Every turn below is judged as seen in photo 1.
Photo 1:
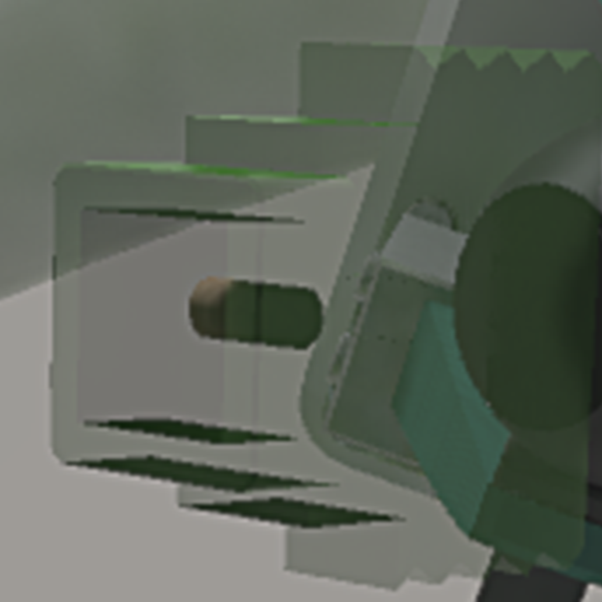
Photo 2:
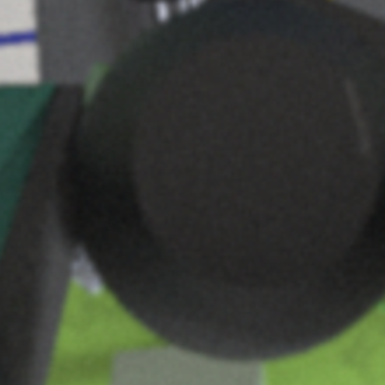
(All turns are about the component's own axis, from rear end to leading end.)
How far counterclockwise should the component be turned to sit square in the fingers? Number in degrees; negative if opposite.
-21
